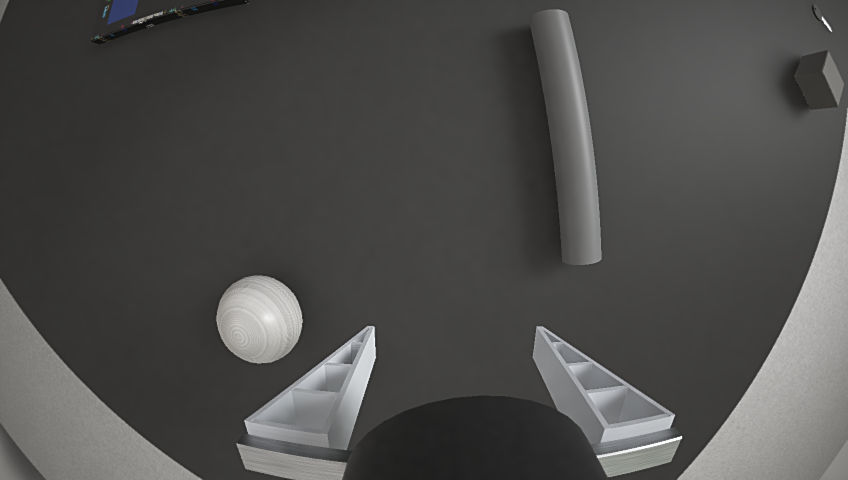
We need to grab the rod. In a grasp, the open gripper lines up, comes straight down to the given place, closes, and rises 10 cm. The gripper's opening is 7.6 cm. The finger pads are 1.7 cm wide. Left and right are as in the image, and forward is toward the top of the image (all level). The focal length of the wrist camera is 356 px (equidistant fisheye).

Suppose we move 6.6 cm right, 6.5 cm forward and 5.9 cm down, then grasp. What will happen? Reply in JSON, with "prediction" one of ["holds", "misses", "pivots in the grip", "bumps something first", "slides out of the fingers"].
{"prediction": "holds"}

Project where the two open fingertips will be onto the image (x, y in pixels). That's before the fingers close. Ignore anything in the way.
[499, 196] and [612, 200]

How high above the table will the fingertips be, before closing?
1.1 cm
